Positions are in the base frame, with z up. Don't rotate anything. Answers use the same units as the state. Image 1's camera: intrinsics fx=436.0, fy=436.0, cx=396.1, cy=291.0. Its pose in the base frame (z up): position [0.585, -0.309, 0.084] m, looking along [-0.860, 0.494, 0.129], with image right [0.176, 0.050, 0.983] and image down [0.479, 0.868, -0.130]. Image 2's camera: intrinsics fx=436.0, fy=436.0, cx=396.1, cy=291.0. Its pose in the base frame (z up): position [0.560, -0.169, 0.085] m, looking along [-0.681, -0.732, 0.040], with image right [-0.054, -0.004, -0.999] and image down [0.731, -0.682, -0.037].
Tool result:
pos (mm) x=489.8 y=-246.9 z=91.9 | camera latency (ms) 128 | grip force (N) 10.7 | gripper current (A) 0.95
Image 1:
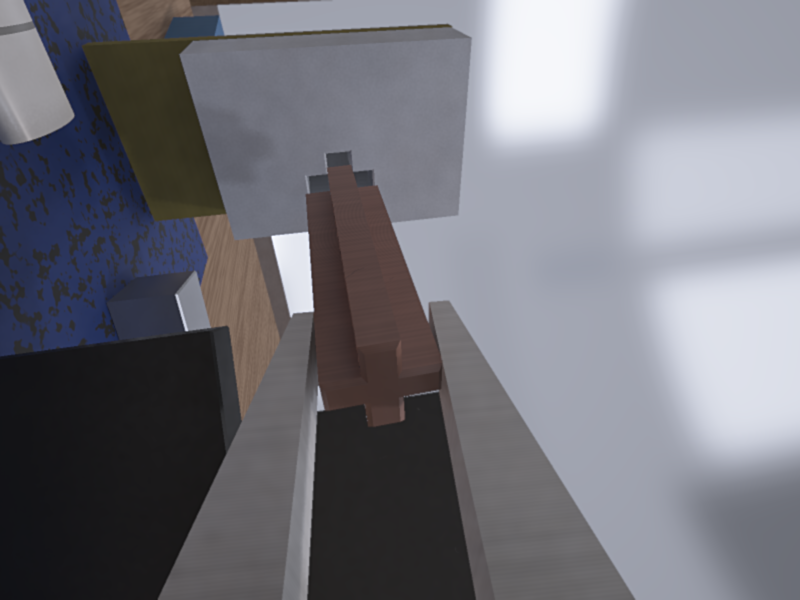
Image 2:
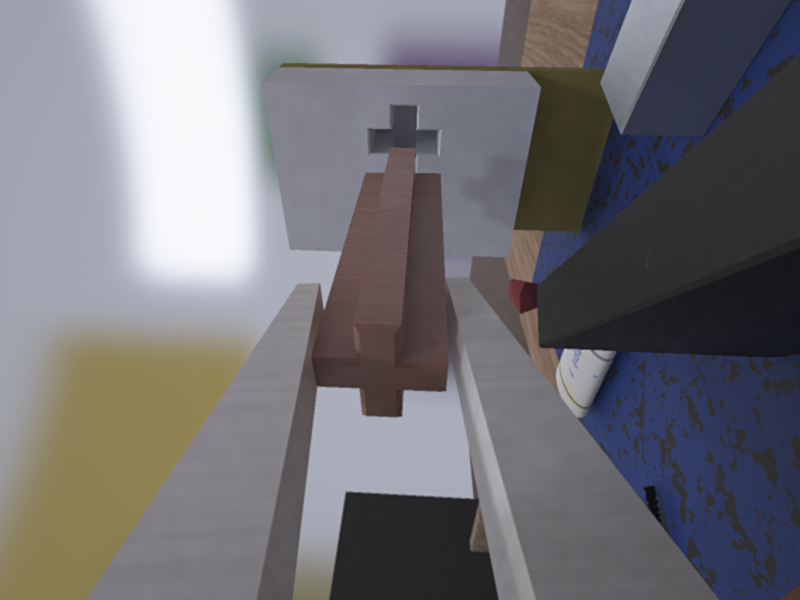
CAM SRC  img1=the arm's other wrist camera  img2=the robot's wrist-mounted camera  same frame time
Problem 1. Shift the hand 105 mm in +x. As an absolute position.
x=594.8 y=-246.9 z=91.9
